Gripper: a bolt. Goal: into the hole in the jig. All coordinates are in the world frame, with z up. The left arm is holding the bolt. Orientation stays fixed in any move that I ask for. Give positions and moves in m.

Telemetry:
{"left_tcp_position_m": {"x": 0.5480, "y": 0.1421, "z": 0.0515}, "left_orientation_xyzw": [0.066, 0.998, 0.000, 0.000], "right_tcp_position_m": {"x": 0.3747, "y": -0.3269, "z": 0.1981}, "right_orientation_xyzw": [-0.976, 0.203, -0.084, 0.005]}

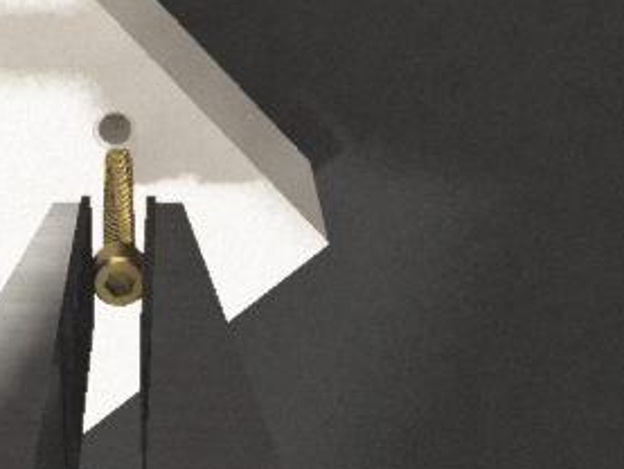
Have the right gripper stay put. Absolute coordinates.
{"x": 0.3747, "y": -0.3269, "z": 0.1981}
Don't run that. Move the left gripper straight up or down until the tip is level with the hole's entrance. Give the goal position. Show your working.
Now at {"x": 0.5480, "y": 0.1421, "z": 0.0515}
Move by {"x": 0.0000, "y": 0.0000, "z": -0.0019}
x: 0.5480 + 0.0000 = 0.5480
y: 0.1421 + 0.0000 = 0.1421
z: 0.0515 - 0.0019 = 0.0496
Answer: {"x": 0.5480, "y": 0.1421, "z": 0.0496}
